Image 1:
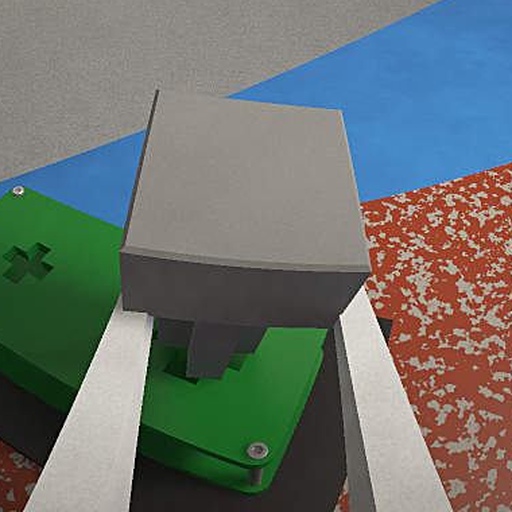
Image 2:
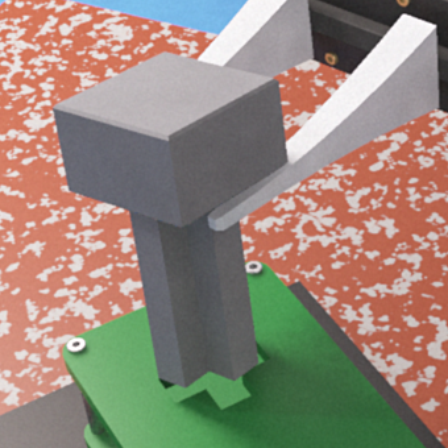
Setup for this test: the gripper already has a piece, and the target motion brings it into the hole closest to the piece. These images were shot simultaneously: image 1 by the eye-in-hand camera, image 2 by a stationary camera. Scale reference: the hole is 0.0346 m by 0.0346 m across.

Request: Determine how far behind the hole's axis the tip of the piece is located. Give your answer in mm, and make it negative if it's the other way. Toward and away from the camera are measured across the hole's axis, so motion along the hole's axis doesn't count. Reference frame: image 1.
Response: 0.1
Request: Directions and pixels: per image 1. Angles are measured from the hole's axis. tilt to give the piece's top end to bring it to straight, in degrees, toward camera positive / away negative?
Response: -10°
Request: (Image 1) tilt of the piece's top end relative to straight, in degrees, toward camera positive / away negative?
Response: +10°
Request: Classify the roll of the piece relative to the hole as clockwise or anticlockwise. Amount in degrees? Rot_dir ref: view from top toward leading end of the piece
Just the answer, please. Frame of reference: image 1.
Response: 22° anticlockwise
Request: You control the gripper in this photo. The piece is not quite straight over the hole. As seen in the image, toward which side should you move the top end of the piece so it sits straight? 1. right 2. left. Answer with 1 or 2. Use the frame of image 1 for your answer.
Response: 2
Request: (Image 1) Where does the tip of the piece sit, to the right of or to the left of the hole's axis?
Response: right
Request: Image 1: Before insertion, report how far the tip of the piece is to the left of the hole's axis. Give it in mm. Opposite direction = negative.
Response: -1.9
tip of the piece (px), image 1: [206, 337]
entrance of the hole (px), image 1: [201, 342]
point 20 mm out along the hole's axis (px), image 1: [198, 313]
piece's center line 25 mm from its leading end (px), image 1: [214, 309]
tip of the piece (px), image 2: [208, 360]
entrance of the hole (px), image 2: [214, 368]
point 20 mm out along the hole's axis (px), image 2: [207, 325]
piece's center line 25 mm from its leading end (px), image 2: [198, 294]
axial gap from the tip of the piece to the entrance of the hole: 3.4 mm
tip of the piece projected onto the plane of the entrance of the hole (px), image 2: [209, 367]
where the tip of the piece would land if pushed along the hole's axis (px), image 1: [206, 341]
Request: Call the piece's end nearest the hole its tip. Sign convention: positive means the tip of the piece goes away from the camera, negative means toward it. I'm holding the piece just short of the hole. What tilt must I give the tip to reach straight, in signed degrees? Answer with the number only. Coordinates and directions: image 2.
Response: 13
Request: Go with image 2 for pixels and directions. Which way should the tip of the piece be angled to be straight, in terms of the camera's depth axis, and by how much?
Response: Away from the camera, 13°
